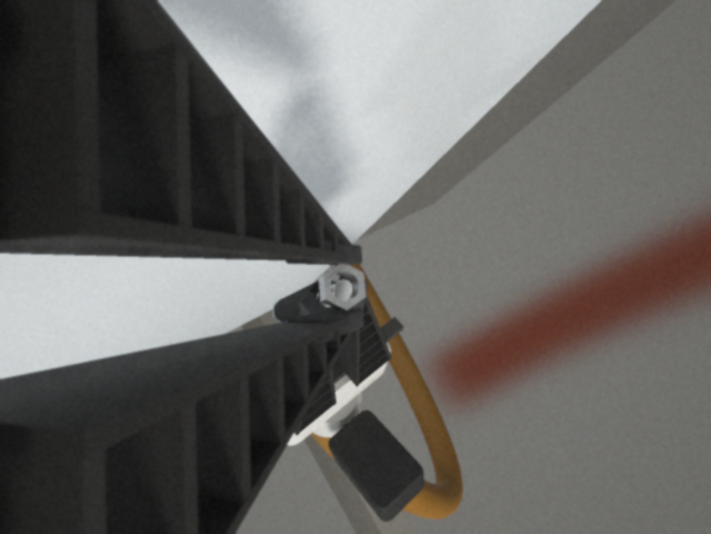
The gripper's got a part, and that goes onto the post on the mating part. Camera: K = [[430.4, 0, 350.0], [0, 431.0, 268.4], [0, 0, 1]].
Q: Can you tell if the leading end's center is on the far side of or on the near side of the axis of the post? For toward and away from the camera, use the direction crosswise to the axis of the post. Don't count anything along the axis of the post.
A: Near side

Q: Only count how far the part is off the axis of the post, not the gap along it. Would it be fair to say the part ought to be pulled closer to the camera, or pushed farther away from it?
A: pushed

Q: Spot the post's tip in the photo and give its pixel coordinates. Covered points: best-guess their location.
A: [344, 291]

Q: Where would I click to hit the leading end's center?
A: [338, 288]

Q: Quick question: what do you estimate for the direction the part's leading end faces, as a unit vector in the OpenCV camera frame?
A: [-0.30, 0.15, 0.94]

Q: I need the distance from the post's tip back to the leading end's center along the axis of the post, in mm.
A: 8.6

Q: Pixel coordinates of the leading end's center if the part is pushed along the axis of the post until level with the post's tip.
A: [331, 291]
